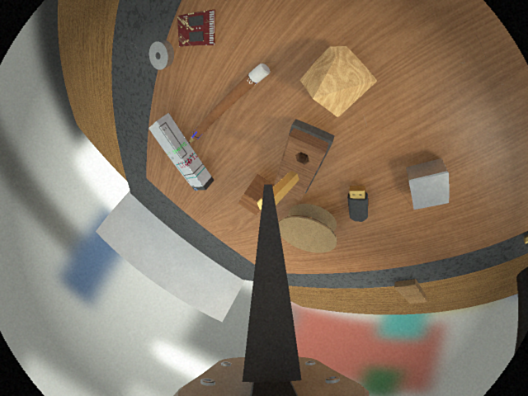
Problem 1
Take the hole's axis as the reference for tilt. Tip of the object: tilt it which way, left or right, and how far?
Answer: 11° to the left
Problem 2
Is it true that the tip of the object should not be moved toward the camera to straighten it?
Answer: No
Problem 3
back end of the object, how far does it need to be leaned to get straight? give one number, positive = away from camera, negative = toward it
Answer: +8°
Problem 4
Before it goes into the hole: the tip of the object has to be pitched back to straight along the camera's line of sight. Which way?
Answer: Toward the lens
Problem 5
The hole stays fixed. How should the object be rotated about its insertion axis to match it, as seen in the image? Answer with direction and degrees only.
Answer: clockwise 9 degrees
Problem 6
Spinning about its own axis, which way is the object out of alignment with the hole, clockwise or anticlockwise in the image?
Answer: It's out anticlockwise.
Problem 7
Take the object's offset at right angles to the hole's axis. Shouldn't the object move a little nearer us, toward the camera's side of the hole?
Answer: Yes
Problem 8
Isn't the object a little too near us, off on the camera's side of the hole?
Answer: No
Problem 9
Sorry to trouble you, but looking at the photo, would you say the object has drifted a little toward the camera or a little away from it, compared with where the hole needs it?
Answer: away
